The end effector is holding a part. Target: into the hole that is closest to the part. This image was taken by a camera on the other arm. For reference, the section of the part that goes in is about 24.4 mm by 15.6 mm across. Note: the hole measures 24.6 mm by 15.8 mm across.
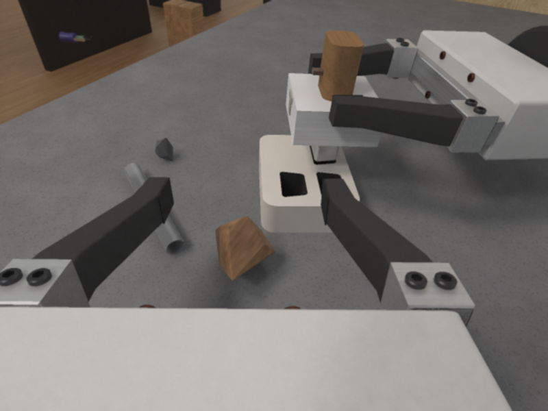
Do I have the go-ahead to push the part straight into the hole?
Yes. It's lined up and straight, so guide it straight in.
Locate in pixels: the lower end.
[323, 151]
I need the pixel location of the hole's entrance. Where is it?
[322, 154]
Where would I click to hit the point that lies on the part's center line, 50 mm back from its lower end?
[336, 79]
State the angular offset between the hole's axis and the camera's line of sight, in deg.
56.7°
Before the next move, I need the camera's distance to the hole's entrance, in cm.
24.3 cm
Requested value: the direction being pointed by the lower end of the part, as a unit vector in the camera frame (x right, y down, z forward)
[-0.06, 0.73, 0.68]
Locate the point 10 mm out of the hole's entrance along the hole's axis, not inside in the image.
[325, 141]
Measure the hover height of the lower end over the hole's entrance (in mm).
2 mm
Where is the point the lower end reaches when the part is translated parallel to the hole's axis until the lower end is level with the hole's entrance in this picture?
[322, 154]
